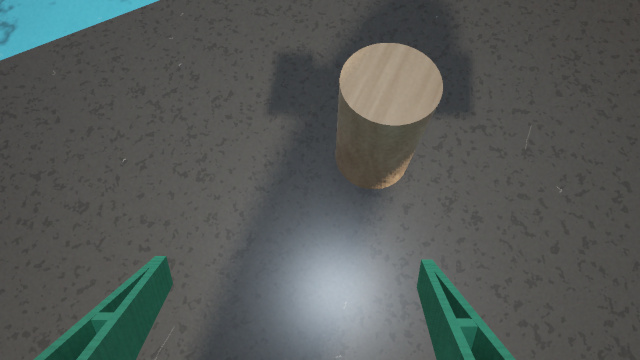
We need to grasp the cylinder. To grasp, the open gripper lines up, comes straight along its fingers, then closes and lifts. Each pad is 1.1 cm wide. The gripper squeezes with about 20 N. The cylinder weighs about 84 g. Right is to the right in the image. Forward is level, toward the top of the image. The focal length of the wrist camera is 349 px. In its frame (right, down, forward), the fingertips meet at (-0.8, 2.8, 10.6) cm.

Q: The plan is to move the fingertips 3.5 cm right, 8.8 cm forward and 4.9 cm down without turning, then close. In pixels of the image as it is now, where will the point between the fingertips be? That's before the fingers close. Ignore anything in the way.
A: (372, 117)

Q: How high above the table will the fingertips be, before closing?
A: 5.2 cm

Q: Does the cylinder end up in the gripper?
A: Yes.

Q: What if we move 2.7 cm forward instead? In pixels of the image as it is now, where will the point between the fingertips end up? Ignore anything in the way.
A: (295, 189)

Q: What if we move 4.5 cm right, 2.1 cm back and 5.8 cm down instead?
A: (408, 344)

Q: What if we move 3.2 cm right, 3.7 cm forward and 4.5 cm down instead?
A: (372, 205)

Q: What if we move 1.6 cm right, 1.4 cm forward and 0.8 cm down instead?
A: (344, 234)

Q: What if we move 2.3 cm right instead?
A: (368, 271)

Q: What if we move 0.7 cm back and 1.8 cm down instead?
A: (297, 302)
